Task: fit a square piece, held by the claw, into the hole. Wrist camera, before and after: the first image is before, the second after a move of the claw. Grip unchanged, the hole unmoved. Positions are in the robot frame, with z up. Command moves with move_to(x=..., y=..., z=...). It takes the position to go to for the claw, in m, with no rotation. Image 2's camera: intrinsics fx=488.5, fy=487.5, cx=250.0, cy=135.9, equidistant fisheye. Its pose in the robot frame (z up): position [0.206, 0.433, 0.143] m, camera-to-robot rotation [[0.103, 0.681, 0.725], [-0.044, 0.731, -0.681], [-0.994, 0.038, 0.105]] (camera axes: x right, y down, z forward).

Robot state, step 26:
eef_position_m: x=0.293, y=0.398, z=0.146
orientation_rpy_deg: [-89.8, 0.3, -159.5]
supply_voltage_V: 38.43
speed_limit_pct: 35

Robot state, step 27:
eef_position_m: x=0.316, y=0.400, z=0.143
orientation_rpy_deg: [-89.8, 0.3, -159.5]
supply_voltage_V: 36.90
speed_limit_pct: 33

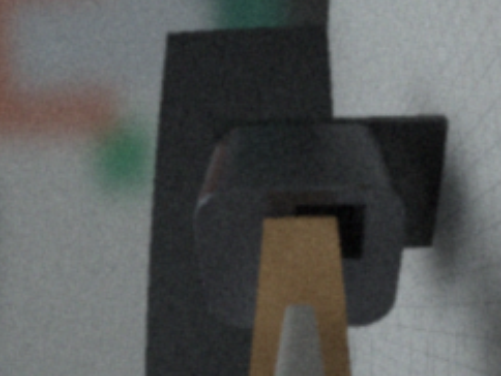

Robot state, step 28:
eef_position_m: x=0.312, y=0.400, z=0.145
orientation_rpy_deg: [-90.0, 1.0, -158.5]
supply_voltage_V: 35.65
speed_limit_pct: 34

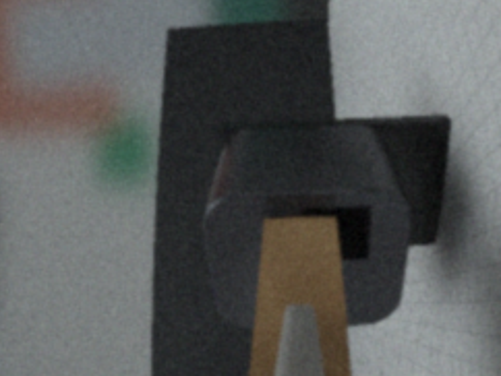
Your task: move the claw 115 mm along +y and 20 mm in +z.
move_to(x=0.312, y=0.515, z=0.165)
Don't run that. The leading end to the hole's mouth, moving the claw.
move_to(x=0.312, y=0.397, z=0.134)
